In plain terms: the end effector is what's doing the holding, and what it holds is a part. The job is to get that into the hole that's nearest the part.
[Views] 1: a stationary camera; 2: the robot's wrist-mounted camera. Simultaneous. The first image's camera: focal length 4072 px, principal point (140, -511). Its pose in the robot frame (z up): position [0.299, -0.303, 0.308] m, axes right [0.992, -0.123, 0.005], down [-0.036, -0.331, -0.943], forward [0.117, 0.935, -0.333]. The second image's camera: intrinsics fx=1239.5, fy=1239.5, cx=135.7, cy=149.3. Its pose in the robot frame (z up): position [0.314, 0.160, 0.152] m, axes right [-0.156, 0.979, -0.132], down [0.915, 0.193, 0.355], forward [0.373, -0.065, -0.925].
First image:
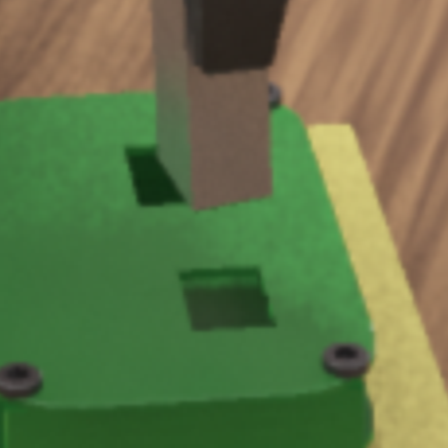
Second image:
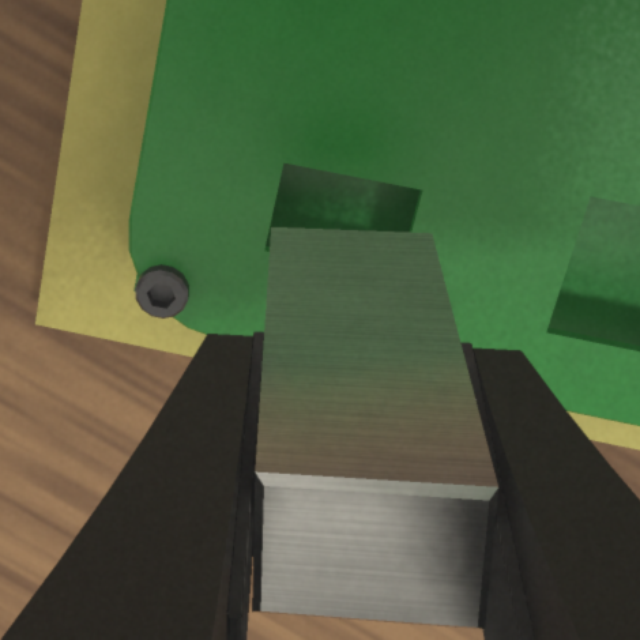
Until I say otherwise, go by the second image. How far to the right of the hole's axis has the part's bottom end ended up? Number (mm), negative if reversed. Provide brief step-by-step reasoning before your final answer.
Leading end at (348, 279), hole at (342, 221)
Gap along the axis ≈ 18.4 mm
Pushed straight in, it lands at (344, 206)
Its miss has a component of 2.7 px right
Scale that way ≈ 8.82 px/mm
Offset = 2.7 / 8.82 = 0.3 mm
=> 0.3

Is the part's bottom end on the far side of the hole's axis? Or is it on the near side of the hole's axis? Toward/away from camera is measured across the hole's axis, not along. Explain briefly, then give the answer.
The second image: leading end at (348, 279), hole at (342, 221)
The first image: leading end at (214, 179), hole at (226, 298)
Let g be the gap along the axis, d the offset away from the second image's camera, and s the offset to the right in the second image
s ≈ 0.3 mm
In the second image it looks 5.9 mm out along the axis: 0.41 g + 0.91 d = 5.9
In the first image it looks 15.6 mm out along the axis: 0.86 g + 0.21 d + 0.47 s = 15.6
Solving: g = 18.4 mm, d = -1.8 mm
=> near side

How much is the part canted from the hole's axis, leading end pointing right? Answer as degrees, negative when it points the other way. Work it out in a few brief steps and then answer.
Leading end at (348, 279)
30 mm back along its center line: (361, 436)
If it were straight, that would be at (358, 451)
The difference has a component of 3.8 px right
At about 12.96 px/mm, that's 3.8 / 12.96 = 0.3 mm
Its tail end leans asin(0.3 / 30) = 1° that way, so its leading end points left
=> -1

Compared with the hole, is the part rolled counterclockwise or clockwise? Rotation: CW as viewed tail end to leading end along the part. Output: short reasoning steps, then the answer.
Across its leading end, its midline runs from (276, 276) to (421, 282)
Matched to the hole, that would run from (277, 264) to (419, 293)
So it's rolled about 10° counterclockwise
=> counterclockwise

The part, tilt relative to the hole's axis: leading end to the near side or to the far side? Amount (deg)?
3 degrees to the far side

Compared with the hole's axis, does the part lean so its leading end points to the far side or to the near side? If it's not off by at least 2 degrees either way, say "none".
far side
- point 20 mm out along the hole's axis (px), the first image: (227, 167)
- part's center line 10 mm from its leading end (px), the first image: (211, 113)
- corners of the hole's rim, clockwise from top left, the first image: (177, 270), (258, 265), (276, 326), (192, 331)
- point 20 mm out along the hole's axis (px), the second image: (346, 302)
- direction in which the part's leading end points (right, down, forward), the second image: [0.13, -0.31, 0.94]
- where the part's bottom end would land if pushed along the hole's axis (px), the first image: (213, 299)

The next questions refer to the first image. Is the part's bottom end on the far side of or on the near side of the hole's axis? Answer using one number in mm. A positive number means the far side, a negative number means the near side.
-0.4
